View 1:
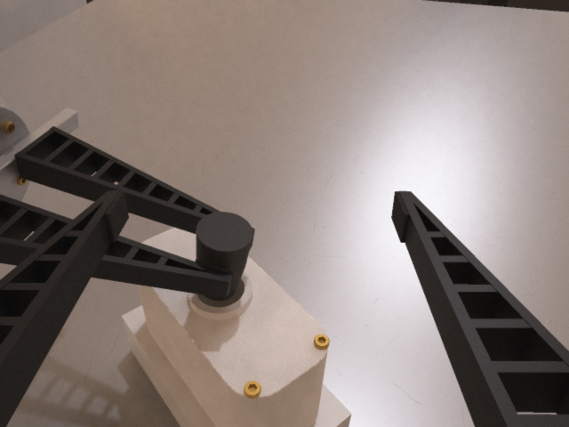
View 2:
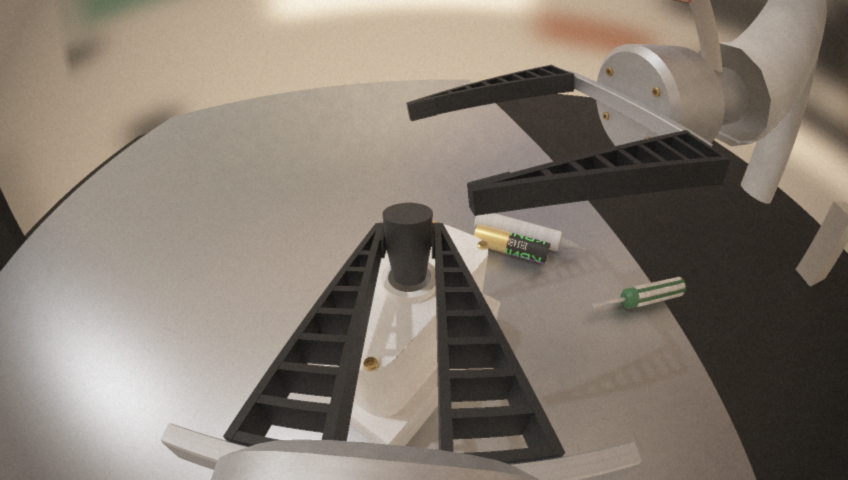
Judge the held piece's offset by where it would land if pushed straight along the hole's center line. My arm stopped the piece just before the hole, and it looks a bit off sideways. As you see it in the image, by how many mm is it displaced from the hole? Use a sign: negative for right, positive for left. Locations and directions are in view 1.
+0.8 mm
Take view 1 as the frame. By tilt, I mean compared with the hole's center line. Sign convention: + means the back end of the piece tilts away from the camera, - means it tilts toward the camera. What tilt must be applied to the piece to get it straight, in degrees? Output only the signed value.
+4
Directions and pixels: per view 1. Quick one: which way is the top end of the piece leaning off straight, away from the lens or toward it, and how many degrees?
Toward the lens, 4°
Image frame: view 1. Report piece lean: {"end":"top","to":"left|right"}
{"end":"top","to":"right"}
